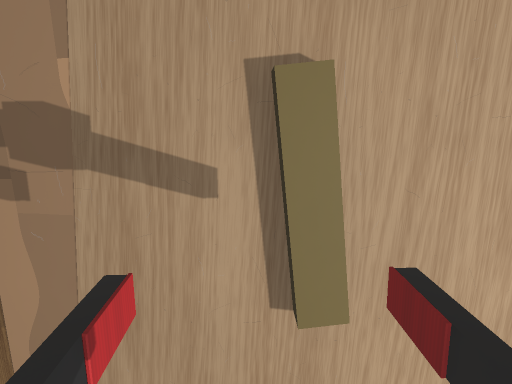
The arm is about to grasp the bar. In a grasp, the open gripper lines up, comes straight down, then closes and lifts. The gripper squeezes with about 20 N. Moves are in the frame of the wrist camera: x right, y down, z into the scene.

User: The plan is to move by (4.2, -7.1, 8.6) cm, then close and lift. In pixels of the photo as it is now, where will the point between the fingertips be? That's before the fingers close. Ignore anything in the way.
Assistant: (325, 142)

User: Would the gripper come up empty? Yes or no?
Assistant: No

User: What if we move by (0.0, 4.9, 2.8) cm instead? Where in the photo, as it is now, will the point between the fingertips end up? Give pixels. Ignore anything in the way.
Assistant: (261, 376)

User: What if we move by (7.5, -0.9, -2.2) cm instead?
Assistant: (486, 282)
